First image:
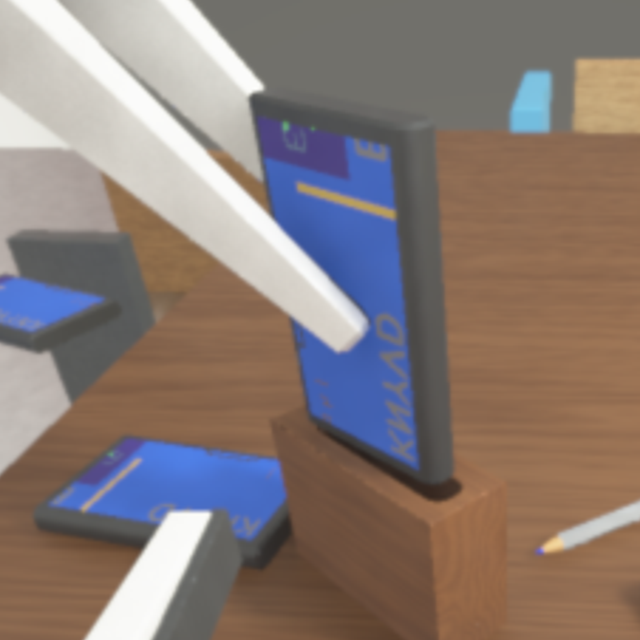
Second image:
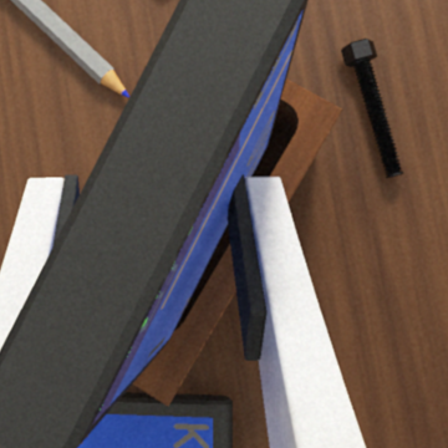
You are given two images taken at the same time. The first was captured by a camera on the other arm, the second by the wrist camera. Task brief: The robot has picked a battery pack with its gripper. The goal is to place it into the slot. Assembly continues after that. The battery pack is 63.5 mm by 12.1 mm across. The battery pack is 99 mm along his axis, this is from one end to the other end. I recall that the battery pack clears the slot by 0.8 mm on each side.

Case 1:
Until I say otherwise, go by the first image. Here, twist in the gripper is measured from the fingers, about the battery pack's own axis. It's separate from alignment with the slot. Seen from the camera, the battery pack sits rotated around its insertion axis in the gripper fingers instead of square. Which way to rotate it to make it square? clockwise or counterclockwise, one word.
counterclockwise
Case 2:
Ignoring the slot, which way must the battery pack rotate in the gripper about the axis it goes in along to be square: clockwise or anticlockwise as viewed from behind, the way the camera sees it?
anticlockwise
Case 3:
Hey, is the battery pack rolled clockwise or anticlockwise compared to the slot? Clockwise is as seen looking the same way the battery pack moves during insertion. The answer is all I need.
anticlockwise
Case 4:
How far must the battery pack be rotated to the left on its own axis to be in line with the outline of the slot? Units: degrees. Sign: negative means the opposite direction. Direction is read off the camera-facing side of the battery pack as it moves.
+3.8
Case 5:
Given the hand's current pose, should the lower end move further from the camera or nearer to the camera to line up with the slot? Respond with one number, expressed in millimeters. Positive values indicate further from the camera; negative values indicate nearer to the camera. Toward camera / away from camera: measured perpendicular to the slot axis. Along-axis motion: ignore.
-6.1
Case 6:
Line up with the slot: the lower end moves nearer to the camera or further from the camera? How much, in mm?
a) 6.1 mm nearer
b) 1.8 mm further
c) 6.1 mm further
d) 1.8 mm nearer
a
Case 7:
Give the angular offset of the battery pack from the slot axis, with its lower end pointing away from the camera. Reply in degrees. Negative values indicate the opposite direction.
+0.2
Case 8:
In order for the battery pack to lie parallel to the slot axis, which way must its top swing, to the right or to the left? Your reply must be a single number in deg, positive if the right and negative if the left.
+0.3
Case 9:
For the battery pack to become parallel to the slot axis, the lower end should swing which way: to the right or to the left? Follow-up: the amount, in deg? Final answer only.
left, 0.3°
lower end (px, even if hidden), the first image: x=378, y=445
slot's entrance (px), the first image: x=385, y=455
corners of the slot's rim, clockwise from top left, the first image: x=309, y=426, x=343, y=411, x=470, y=487, x=436, y=506
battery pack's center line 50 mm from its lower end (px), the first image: x=359, y=297
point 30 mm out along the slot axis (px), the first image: x=375, y=370
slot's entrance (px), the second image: x=216, y=212
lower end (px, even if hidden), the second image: x=197, y=230
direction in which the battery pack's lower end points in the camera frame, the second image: [0.11, 0.09, 0.99]
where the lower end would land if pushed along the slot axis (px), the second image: x=197, y=230
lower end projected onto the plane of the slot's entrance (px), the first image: x=378, y=446
